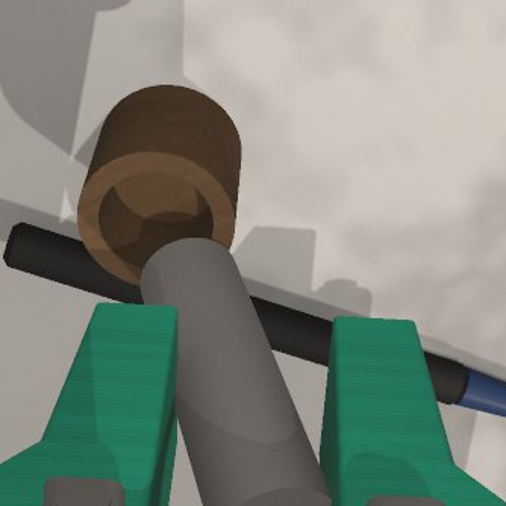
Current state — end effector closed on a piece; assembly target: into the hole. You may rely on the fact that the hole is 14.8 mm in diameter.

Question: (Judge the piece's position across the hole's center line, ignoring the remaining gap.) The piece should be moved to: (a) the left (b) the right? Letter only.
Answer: a
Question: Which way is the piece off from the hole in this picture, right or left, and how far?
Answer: Right, 5.4 mm
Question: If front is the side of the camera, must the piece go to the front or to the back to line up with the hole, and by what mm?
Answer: To the front, 5.6 mm.
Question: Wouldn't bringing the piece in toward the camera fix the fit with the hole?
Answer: Yes
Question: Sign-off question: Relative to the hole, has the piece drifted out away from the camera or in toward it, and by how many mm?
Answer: Out away from the camera, 5.6 mm
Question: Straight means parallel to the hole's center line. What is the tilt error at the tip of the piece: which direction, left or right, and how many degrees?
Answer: Left, 16°
